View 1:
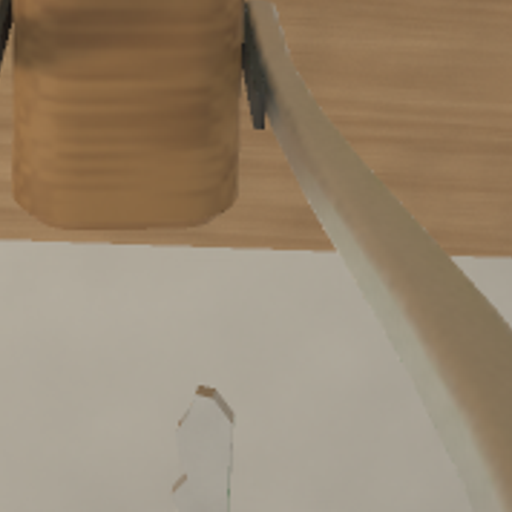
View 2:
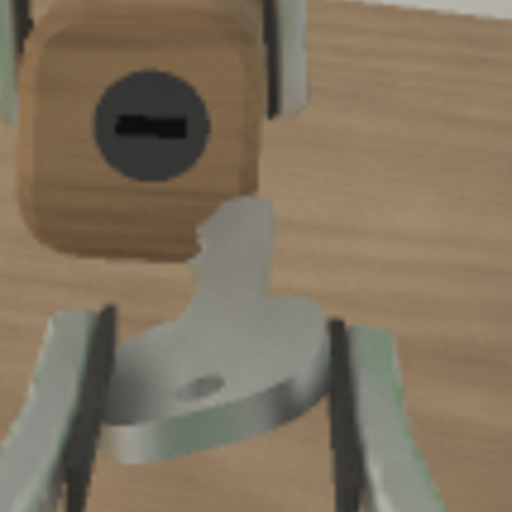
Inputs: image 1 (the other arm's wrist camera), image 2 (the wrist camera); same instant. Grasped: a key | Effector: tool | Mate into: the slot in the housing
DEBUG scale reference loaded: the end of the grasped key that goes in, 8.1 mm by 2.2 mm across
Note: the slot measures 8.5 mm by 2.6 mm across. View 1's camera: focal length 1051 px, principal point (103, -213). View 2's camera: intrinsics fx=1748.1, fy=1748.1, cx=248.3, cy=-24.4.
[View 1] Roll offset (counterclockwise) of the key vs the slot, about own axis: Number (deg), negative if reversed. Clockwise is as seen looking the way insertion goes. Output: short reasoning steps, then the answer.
Across its tip, its midline runs from (197, 389) to (214, 393)
Matched to the slot, that would run from (197, 391) to (214, 391)
So it's rolled about 20° counterclockwise
Final answer: 20
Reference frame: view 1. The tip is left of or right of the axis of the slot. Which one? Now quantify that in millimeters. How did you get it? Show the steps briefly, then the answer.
Tip at (205, 391), slot at (132, 184)
Gap along the axis ≈ 29.6 mm
Pushed straight in, it lands at (210, 185)
Its miss has a component of 78.7 px right
Scale that way ≈ 7.35 px/mm
Offset = 78.7 / 7.35 = 10.7 mm
Final answer: right, 10.7 mm
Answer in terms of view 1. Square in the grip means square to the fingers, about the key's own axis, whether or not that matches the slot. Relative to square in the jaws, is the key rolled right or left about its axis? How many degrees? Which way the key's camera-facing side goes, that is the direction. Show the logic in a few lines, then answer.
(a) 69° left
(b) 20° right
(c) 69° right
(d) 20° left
Across its tip, its midline runs from (197, 389) to (214, 393)
Square in the fingers, that would run from (197, 391) to (214, 391)
So it's rolled about 20° left
Final answer: d
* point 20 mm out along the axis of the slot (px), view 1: (129, 324)
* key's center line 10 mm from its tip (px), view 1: (201, 460)
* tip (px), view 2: (236, 209)
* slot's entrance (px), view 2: (151, 126)
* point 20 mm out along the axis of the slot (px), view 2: (139, 179)
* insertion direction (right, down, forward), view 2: [0.01, -0.20, 0.98]
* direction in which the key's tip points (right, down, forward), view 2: [0.04, -0.20, 0.98]
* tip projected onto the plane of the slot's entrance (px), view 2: (240, 127)
